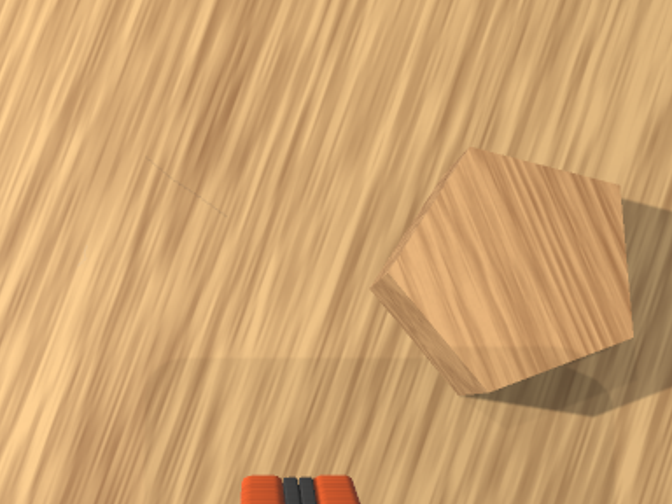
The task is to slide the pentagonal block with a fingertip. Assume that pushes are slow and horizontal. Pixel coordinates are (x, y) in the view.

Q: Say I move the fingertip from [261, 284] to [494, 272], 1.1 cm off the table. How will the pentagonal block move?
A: It slides along with almost no turn.
